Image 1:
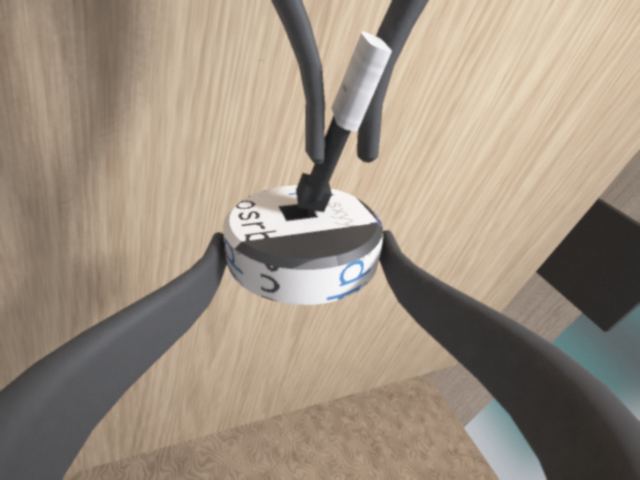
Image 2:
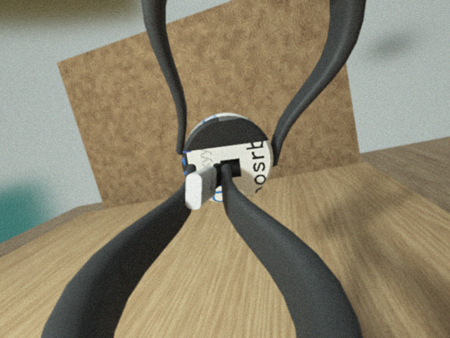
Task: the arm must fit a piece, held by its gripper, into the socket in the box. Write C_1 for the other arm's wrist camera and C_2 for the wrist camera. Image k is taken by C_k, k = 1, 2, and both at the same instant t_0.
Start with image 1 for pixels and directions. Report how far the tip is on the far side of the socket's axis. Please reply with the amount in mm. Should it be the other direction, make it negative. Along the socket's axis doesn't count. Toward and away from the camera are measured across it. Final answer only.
1.4

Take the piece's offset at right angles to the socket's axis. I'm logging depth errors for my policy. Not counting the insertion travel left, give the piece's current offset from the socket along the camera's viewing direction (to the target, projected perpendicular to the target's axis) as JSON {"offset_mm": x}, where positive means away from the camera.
{"offset_mm": 1.4}

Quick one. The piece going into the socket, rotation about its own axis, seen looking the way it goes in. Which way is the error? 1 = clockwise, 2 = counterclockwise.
1

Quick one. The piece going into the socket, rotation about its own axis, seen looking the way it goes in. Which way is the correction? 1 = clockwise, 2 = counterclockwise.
2

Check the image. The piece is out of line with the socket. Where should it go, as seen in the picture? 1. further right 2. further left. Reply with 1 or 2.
2

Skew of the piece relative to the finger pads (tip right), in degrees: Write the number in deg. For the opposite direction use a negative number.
-16

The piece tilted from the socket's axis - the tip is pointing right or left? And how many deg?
Left, 17°

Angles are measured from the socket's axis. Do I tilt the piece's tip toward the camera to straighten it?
Yes.
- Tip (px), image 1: (309, 202)
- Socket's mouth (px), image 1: (297, 211)
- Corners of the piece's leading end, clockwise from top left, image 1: (295, 192), (319, 197), (323, 212), (298, 207)
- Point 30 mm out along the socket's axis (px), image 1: (299, 128)
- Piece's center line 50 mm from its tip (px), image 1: (367, 62)
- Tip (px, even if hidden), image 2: (224, 171)
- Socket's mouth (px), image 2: (230, 168)
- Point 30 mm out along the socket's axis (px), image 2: (235, 187)
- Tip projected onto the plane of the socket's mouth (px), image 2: (224, 169)
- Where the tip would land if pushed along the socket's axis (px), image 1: (309, 210)
